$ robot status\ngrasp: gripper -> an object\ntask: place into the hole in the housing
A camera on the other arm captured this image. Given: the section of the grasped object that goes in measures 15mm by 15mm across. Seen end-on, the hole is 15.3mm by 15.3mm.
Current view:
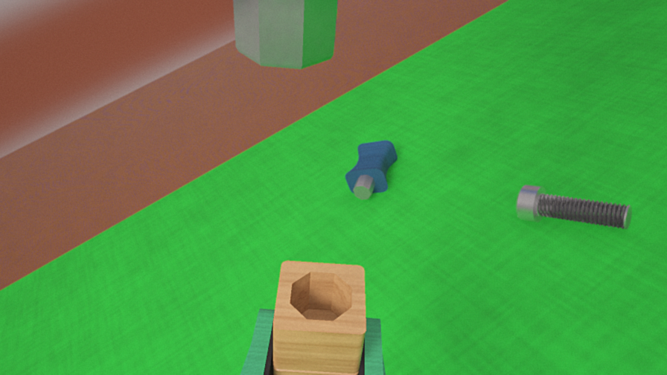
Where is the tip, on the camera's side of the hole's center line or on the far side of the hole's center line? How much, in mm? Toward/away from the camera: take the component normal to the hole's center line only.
Camera's side, 6.4 mm
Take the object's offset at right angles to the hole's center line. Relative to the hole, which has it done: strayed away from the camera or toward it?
toward
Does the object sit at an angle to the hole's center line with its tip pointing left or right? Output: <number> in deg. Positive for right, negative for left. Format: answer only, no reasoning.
0
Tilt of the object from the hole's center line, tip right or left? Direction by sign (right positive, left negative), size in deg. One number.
0
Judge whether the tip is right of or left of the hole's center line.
Left
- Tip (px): (286, 47)
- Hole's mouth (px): (321, 295)
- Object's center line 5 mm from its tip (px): (287, 16)
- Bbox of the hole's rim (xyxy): [290, 271, 351, 320]
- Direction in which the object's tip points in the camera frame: [-0.07, 0.77, 0.63]
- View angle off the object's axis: 66°
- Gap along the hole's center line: 67.2 mm
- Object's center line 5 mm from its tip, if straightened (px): (287, 16)
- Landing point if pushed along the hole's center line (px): (283, 314)
